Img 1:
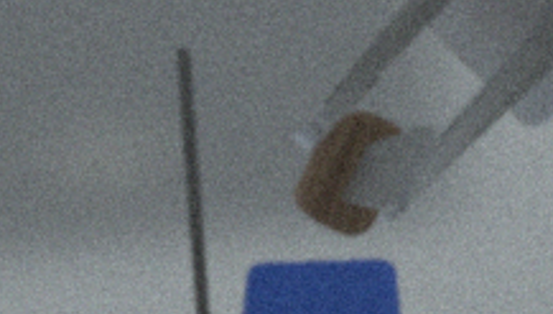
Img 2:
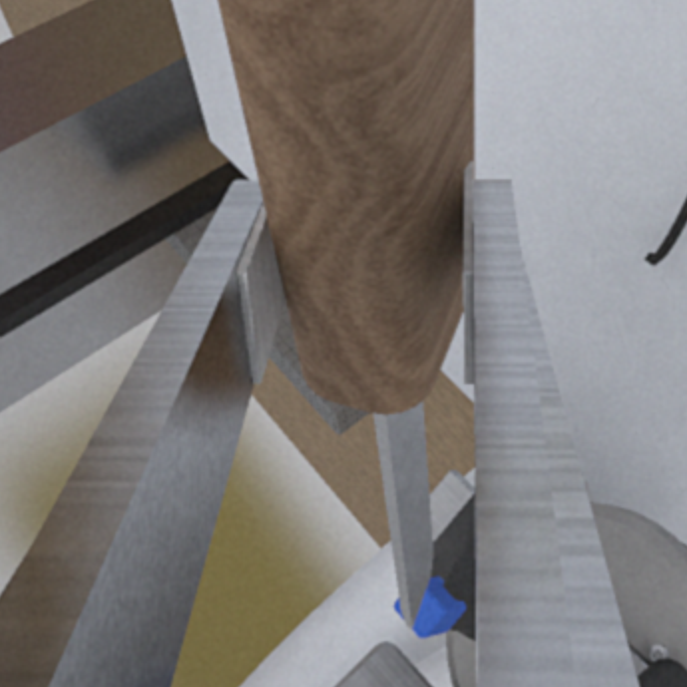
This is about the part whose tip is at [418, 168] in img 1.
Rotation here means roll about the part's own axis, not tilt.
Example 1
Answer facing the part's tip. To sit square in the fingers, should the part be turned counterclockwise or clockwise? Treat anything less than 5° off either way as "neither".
Clockwise

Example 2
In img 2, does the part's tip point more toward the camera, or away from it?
Away

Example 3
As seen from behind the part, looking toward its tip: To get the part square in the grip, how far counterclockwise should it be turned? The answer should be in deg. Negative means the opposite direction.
17.4
